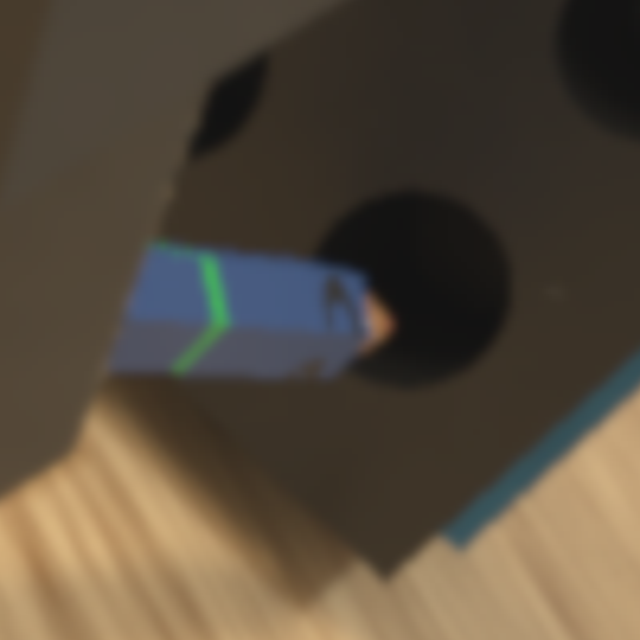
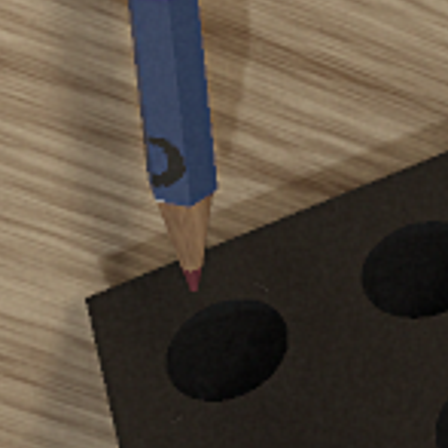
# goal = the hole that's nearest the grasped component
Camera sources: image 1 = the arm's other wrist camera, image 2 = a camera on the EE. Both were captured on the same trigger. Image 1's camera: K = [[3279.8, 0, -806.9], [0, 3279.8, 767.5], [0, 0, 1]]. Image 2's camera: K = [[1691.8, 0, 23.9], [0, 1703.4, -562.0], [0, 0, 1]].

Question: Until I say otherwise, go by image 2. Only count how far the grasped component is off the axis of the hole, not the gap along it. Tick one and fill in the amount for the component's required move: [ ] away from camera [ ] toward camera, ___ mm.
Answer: Toward camera, 1.1 mm
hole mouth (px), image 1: [407, 290]
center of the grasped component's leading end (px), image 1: [385, 326]
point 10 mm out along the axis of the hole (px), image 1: [378, 308]
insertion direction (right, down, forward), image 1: [0.50, -0.25, 0.83]
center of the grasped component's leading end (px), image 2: [194, 289]
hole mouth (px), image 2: [226, 348]
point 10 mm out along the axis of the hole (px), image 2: [198, 275]
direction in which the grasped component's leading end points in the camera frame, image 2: [0.12, 0.97, 0.21]
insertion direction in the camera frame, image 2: [0.33, 0.92, 0.21]
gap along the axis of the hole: 7.7 mm
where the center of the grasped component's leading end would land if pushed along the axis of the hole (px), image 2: [215, 345]
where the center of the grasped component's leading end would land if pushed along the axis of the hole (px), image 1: [407, 311]
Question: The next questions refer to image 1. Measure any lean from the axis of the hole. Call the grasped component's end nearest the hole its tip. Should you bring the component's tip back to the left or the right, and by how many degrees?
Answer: The left, 9.4°
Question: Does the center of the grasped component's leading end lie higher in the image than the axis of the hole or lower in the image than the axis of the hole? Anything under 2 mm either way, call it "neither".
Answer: neither
